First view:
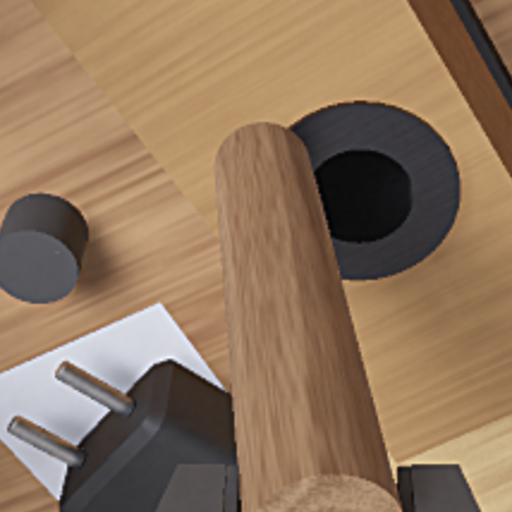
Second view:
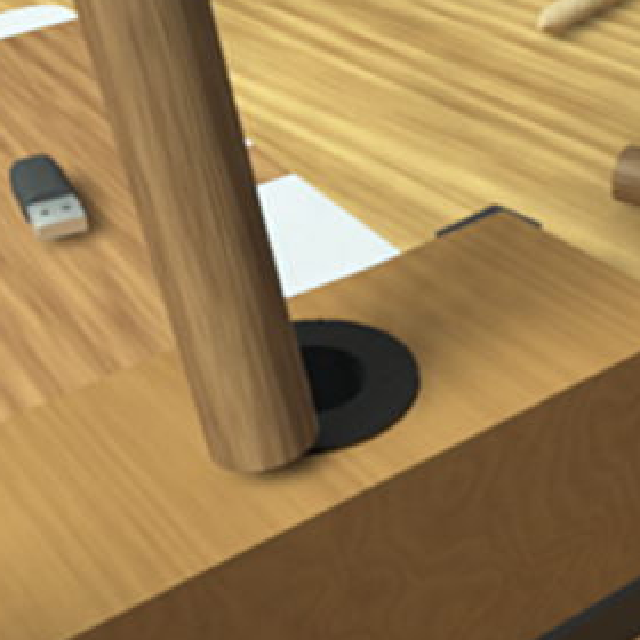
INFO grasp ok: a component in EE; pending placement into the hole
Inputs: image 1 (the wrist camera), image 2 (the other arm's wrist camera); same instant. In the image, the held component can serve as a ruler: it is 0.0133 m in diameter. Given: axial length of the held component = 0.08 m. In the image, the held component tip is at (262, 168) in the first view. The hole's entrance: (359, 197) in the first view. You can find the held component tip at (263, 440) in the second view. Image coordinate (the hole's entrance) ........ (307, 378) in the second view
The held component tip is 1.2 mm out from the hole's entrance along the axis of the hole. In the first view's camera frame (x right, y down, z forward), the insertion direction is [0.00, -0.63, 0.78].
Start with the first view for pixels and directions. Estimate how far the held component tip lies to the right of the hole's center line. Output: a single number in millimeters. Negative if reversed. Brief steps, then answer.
Tip at (262, 168), hole at (359, 197)
Gap along the axis ≈ 1.2 mm
Pushed straight in, it lands at (262, 163)
Its miss has a component of 97.2 px to the left
Scale that way ≈ 7.12 px/mm
Offset = 97.2 / 7.12 = 13.7 mm
Answer: -13.7
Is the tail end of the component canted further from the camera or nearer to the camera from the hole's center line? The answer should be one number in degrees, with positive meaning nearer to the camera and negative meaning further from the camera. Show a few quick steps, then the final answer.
Tip at (262, 168)
50 mm back along its center line: (294, 354)
If it were straight, that would be at (244, 404)
The difference has a component of 46.2 px nearer to the camera
At about 7.41 px/mm, that's 46.2 / 7.41 = 6.2 mm
Its tail end leans asin(6.2 / 50) = 7° that way, so its tip points further from the camera
Answer: +7
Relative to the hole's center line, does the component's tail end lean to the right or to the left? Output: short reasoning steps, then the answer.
Tip at (262, 168)
50 mm back along its center line: (294, 354)
If it were straight, that would be at (244, 404)
The difference has a component of 50.0 px to the right
At about 9.6 px/mm, that's 50.0 / 9.6 = 5.2 mm
Its tail end leans asin(5.2 / 50) = 6° that way, so its tip points to the left
Answer: right
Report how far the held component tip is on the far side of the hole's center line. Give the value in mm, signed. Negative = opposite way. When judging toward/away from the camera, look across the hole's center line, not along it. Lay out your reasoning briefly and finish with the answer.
The first view: tip at (262, 168), hole at (359, 197)
The second view: tip at (263, 440), hole at (307, 378)
Let g be the gap along the axis, d the offset away from the first view's camera, and s the offset to the right in the first view
s ≈ -13.7 mm
In the first view it looks -4.8 mm out along the axis: 0.51 g + 0.86 d + 0.07 s = -4.8
In the second view it looks -6.6 mm out along the axis: 0.82 g - 0.03 d + 0.57 s = -6.6
Solving: g = 1.3 mm, d = -5.2 mm
Answer: -5.2
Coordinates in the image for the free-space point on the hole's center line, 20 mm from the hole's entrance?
(363, 277)
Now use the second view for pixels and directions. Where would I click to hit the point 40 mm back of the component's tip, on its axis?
(176, 122)
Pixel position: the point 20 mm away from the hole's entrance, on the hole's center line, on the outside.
(291, 242)
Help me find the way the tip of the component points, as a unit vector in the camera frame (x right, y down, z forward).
[0.22, 0.87, 0.45]
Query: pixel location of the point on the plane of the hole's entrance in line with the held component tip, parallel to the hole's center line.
(264, 448)
